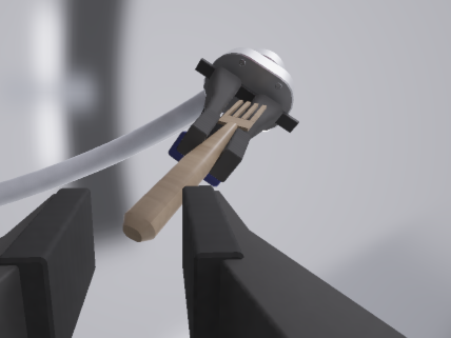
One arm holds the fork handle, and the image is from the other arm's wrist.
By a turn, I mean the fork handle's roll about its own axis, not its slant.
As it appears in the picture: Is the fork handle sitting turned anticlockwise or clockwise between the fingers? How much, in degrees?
anticlockwise, 26°

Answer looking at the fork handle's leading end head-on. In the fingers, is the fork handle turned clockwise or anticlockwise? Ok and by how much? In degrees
anticlockwise, 26°

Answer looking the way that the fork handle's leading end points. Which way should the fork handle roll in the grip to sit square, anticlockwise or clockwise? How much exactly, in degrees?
anticlockwise, 26°

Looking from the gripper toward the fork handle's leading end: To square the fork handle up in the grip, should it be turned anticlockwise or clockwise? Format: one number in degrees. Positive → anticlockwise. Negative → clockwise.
26
